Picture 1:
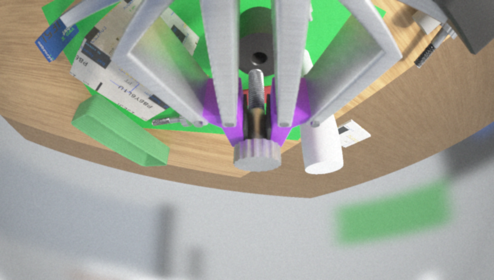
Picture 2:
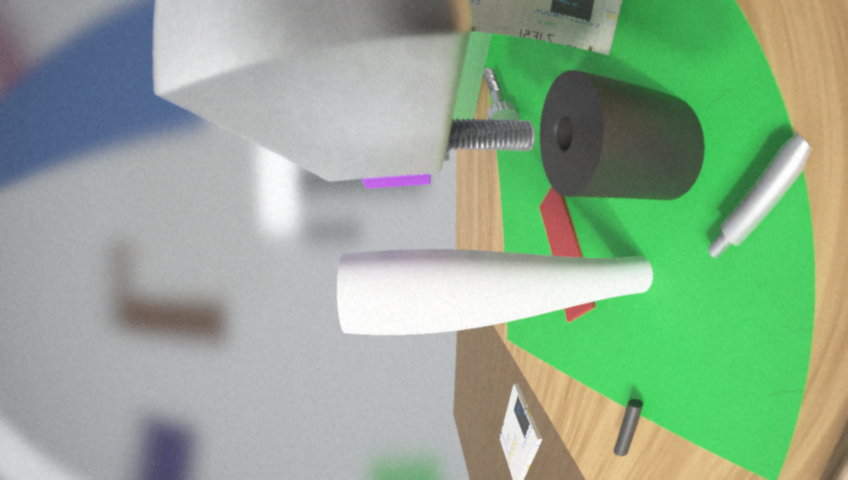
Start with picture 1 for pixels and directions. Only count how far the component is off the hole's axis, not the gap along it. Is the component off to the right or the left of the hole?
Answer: It's off to the left.
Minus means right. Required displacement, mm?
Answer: -3.0 mm
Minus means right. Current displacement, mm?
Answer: 3.0 mm
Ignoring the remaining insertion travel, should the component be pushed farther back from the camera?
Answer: No.
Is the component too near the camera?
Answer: No
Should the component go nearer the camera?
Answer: Yes
